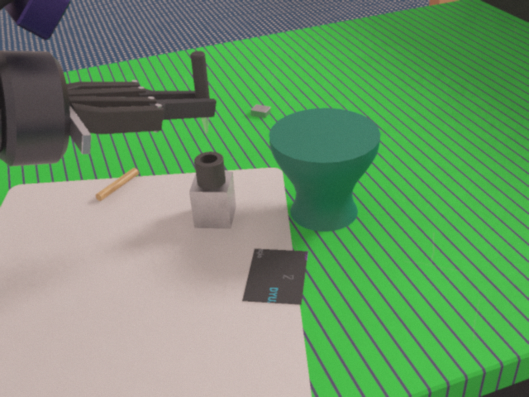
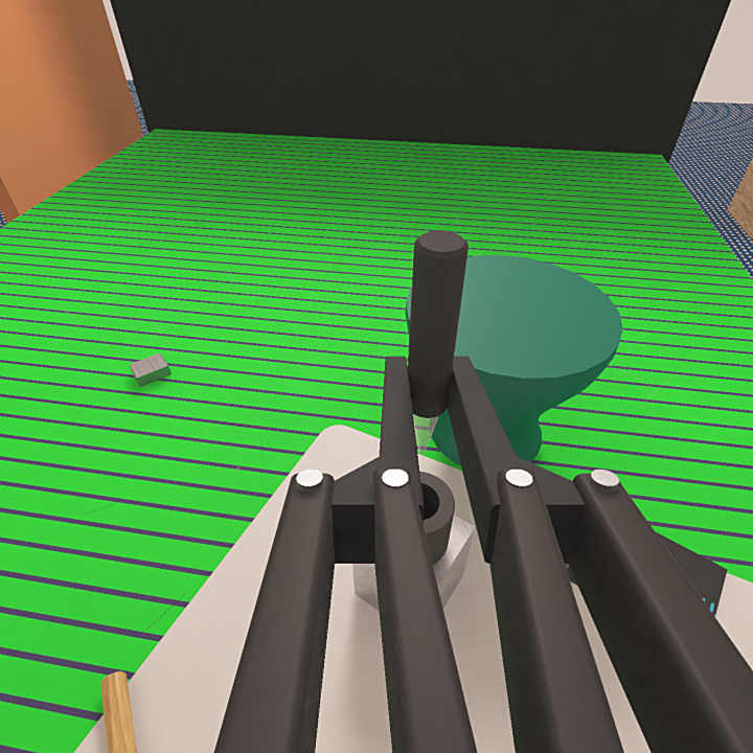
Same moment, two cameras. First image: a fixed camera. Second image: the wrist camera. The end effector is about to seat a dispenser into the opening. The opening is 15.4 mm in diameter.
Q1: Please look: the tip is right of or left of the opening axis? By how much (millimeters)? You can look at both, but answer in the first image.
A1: Right, 1 mm
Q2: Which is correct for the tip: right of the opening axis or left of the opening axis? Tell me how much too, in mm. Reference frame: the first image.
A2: Right, 1 mm
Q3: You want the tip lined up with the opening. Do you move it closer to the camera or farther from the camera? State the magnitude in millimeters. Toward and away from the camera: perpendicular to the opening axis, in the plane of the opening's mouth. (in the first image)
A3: 0 mm
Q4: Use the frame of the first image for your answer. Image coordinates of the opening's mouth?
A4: [208, 158]
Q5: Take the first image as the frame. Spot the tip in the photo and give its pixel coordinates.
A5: [206, 133]
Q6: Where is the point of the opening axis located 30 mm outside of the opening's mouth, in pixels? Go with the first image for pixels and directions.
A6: [205, 128]
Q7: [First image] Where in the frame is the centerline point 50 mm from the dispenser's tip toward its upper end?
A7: [200, 78]
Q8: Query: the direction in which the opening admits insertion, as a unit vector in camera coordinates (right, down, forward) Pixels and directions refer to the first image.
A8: [0.05, 0.82, 0.57]
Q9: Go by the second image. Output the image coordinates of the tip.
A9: [421, 452]
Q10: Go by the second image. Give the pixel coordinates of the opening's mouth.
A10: [417, 500]
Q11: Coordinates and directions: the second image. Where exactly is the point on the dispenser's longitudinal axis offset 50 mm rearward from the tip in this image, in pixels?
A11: [434, 322]
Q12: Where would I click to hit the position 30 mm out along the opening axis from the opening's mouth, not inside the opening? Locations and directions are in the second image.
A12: [422, 444]
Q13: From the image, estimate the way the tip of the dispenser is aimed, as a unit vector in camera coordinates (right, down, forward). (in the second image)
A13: [0.00, 0.74, 0.68]
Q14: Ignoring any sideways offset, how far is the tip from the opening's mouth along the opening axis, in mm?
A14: 25 mm
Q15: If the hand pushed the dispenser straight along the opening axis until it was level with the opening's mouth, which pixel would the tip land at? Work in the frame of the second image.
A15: [417, 498]
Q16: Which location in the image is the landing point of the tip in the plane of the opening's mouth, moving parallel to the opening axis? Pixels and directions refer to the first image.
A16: [209, 158]
